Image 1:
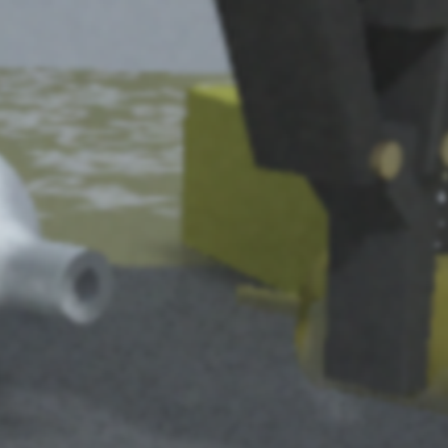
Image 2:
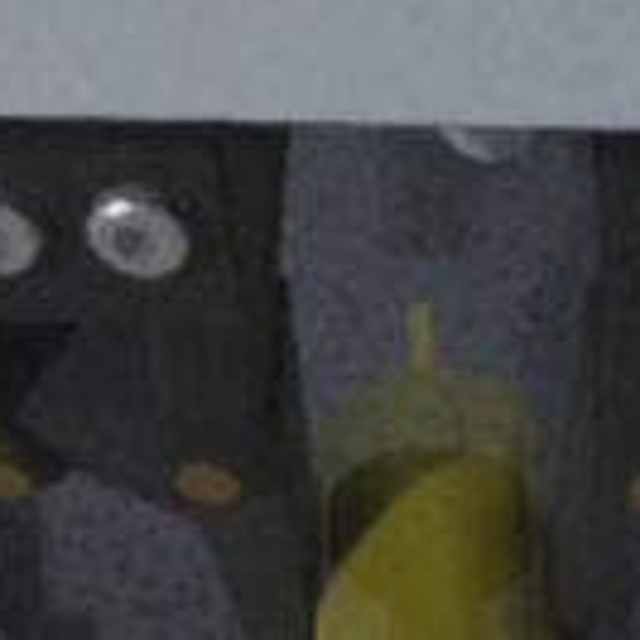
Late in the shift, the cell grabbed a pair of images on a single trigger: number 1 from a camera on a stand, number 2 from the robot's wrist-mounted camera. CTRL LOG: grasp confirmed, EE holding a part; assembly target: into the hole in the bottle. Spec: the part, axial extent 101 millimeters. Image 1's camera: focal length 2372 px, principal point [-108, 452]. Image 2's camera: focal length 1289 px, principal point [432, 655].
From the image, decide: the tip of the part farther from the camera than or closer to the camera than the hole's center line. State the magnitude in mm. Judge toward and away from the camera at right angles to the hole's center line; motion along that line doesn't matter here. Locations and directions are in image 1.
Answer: closer, 3.8 mm
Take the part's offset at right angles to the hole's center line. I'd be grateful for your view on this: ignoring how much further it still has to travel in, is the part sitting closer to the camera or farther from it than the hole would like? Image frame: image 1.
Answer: closer
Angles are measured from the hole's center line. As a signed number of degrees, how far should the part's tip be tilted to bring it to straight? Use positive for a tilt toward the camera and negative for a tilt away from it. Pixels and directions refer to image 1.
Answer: -12°
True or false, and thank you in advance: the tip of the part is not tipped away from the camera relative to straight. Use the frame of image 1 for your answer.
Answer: True
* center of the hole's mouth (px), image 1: [87, 286]
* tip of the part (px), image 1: [239, 295]
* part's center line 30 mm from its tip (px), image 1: [416, 330]
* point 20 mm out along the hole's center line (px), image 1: [172, 304]
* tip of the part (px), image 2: [417, 312]
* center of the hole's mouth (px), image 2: [488, 119]
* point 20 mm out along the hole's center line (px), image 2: [465, 233]
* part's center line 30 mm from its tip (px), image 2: [431, 554]
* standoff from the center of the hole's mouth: 37.1 mm
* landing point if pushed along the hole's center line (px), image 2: [466, 87]
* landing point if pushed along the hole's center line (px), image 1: [74, 262]
